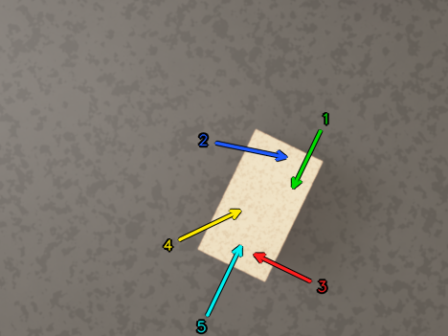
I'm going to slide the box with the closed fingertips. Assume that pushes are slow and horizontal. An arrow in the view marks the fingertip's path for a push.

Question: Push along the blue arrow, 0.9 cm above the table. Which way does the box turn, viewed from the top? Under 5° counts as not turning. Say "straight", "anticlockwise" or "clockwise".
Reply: clockwise
